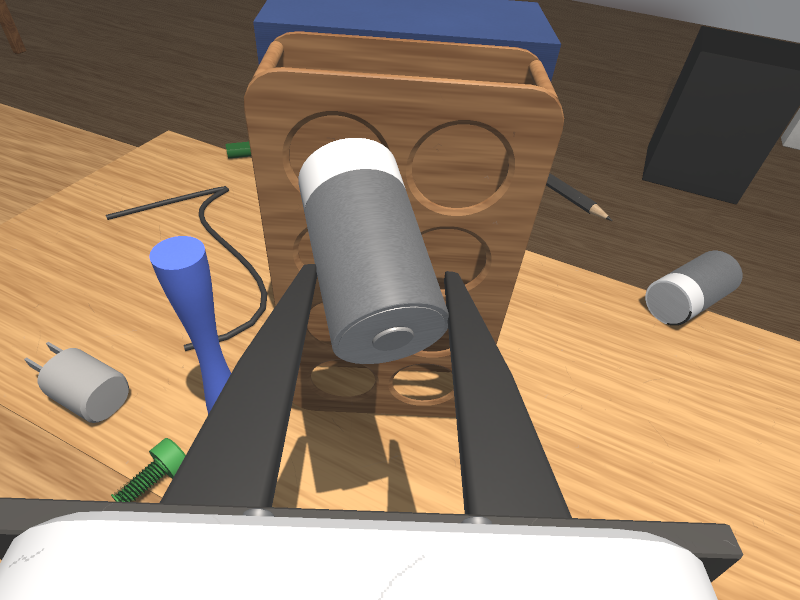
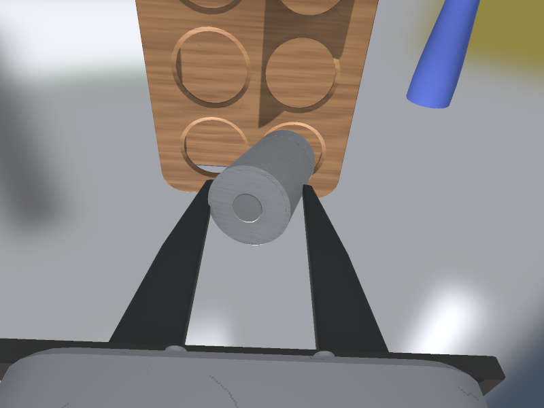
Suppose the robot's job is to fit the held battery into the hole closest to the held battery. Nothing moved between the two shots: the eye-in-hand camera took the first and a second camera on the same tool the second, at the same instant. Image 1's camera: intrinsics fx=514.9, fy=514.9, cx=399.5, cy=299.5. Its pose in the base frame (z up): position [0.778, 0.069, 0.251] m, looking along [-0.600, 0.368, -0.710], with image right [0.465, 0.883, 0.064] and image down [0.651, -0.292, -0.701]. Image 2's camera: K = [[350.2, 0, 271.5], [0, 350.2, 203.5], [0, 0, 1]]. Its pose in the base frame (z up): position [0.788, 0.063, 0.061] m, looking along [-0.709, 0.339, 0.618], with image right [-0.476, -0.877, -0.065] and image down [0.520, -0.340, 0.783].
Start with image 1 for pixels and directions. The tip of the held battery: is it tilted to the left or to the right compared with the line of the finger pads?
left
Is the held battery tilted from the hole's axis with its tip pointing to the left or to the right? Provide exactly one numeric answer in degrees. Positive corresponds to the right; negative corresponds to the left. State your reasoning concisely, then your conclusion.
Tip at (348, 176)
50 mm back along its center line: (383, 303)
If it were straight, that would be at (332, 280)
The difference has a component of 56.1 px to the right
At about 3.67 px/mm, that's 56.1 / 3.67 = 15.3 mm
Its back end leans asin(15.3 / 50) = 18° that way, so its tip points to the left
Answer: -18
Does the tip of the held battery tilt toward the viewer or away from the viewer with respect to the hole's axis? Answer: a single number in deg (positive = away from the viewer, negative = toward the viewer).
-10
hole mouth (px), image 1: (337, 163)
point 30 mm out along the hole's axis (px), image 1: (327, 216)
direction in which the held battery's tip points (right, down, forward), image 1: [-0.25, -0.83, 0.50]
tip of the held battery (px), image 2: (284, 160)
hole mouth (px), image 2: (291, 153)
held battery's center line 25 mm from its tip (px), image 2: (272, 176)
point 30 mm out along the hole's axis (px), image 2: (294, 185)
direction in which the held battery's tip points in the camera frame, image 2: [0.26, -0.40, 0.88]
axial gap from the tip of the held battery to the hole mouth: 7.9 mm
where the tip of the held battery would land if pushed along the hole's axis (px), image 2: (283, 153)
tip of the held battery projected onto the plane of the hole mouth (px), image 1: (350, 164)
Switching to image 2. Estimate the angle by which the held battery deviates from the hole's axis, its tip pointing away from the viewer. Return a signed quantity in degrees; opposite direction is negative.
15
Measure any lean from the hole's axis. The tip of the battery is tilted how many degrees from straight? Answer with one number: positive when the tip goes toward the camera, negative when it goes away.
-15°
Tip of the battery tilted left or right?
Right
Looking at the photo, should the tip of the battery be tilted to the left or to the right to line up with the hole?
To the left.
